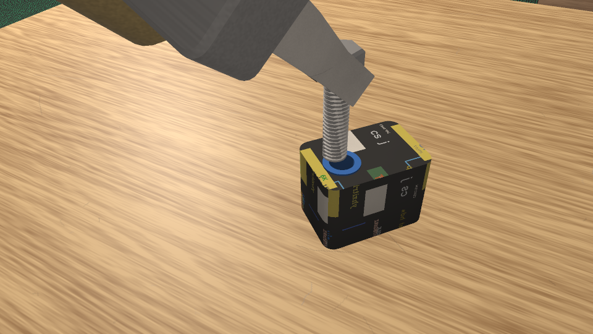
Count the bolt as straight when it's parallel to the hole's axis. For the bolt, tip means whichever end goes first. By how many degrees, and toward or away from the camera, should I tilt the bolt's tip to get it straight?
2 degrees, away from the camera.
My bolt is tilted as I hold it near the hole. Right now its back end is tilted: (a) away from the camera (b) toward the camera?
a
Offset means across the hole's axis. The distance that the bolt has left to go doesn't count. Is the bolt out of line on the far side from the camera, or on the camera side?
On the camera side, 5.3 mm.
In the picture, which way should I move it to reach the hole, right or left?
right
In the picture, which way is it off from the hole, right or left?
left
